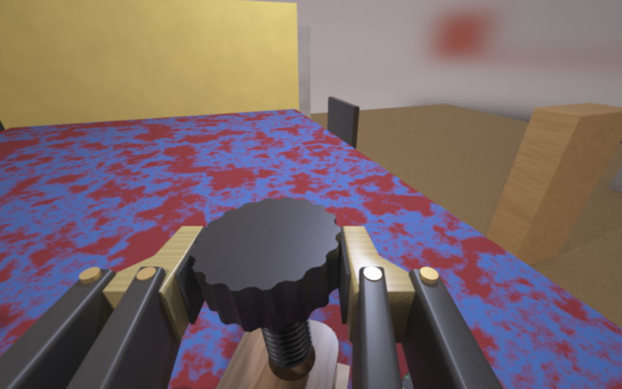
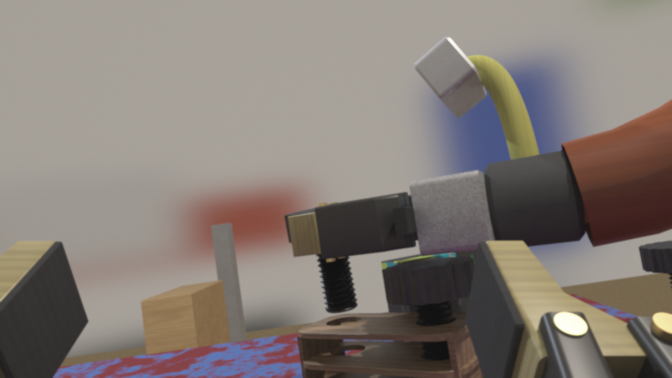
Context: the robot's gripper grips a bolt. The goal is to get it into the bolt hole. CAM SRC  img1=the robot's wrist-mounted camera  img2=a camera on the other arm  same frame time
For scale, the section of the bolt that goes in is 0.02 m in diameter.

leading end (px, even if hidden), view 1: [290, 346]
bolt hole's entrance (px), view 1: [292, 355]
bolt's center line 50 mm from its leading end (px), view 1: [272, 258]
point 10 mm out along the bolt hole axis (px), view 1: [291, 341]
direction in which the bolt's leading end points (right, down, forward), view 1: [0.09, 0.88, 0.48]
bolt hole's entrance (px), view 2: [343, 321]
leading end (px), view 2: [342, 308]
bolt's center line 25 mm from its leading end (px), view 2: [334, 267]
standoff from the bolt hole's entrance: 7.6 mm
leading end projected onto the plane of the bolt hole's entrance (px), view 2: [343, 321]
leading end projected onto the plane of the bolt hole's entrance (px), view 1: [291, 356]
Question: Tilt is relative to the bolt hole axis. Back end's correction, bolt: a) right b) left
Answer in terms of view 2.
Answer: a
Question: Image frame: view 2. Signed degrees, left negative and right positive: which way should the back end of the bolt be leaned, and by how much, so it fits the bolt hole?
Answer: +2°
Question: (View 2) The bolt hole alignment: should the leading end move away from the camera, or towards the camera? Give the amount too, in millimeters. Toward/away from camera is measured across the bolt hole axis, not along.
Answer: away, 0.6 mm
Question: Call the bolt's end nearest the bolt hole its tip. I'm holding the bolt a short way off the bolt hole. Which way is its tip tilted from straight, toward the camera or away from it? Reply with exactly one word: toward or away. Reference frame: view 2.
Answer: away
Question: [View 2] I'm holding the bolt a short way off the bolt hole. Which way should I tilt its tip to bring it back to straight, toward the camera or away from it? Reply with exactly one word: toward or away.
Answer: toward
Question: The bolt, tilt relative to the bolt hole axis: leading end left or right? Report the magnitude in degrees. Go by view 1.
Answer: right, 5°
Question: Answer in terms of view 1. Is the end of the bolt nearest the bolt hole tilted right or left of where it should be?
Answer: right
